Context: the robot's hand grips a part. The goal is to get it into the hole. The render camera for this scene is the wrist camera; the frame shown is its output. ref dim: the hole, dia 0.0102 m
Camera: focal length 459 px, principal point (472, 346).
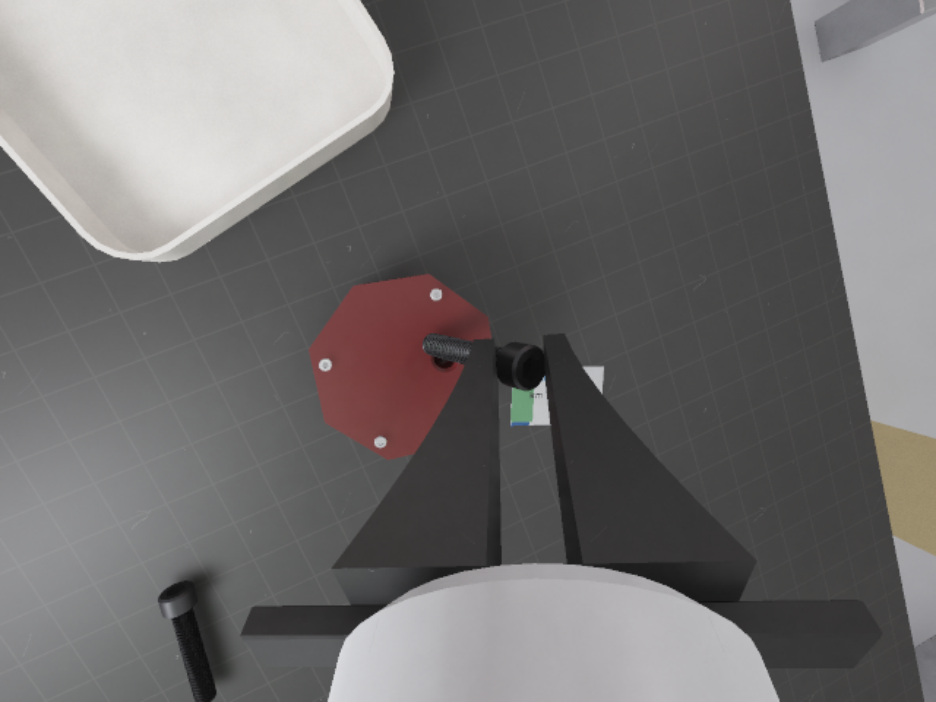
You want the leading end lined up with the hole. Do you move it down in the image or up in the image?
down
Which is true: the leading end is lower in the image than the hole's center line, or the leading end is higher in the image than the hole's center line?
higher
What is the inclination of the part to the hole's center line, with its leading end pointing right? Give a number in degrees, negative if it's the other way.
-24
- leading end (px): (431, 343)
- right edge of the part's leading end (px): (440, 343)
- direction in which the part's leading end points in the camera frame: [-0.59, -0.13, 0.80]
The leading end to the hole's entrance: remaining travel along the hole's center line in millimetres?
Hard to tell when looking along the axis: about 0 to 11 mm. A side view would settle it.
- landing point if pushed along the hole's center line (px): (430, 343)
